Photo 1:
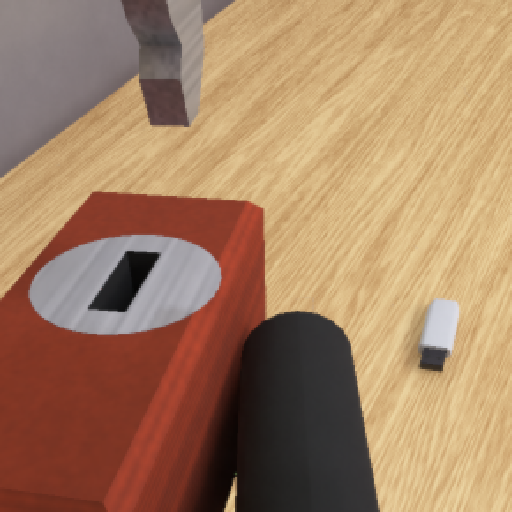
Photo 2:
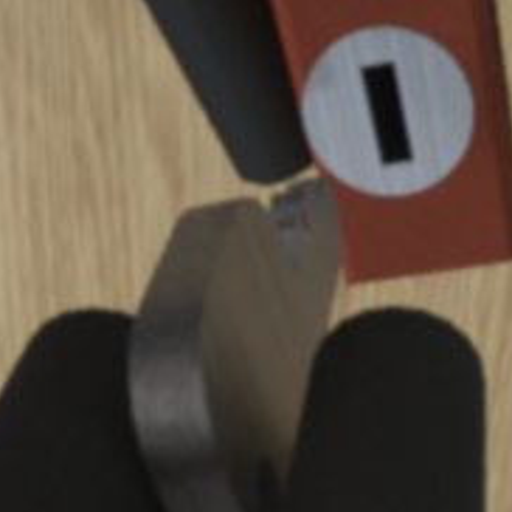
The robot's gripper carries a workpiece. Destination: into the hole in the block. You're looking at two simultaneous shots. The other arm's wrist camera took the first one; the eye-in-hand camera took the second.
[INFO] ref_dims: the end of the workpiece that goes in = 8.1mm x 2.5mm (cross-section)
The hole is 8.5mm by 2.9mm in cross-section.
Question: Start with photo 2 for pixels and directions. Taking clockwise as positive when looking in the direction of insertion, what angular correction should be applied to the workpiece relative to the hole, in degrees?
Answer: 2.1°
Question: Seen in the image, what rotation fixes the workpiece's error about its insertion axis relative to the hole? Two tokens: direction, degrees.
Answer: clockwise 2.1
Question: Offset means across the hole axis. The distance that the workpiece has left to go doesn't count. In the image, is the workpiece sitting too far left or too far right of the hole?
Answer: Left
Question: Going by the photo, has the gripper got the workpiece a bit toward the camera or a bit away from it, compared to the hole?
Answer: A bit away from the camera, 2 mm.
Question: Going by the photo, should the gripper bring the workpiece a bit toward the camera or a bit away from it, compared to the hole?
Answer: A bit toward the camera, 2 mm.
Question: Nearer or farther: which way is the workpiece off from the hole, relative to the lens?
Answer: Farther
